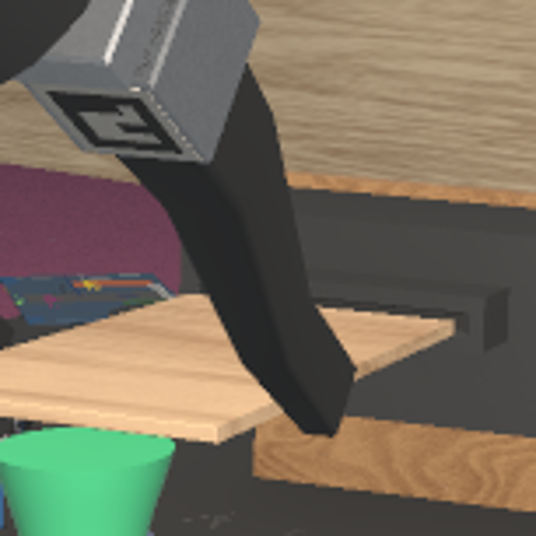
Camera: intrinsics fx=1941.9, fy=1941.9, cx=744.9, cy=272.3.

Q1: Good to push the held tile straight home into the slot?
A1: Yes. It's lined up and straight, so push it straight in.
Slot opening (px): (329, 309)
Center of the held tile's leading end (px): (319, 313)
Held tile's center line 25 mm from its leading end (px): (260, 335)
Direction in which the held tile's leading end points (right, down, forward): [0.24, -0.14, 0.96]
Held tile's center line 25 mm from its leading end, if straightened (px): (260, 335)
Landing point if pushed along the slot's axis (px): (329, 309)
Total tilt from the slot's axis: 0°
